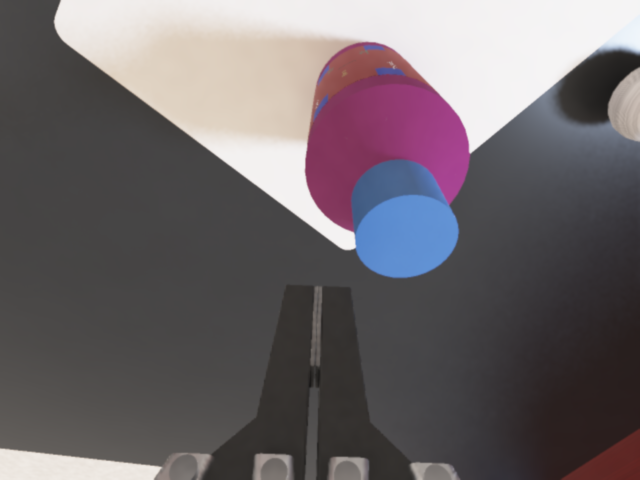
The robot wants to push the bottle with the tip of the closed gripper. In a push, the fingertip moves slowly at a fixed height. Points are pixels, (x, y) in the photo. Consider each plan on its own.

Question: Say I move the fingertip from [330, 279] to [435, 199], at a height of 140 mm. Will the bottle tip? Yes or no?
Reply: Yes

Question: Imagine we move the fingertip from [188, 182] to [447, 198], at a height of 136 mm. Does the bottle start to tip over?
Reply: Yes.
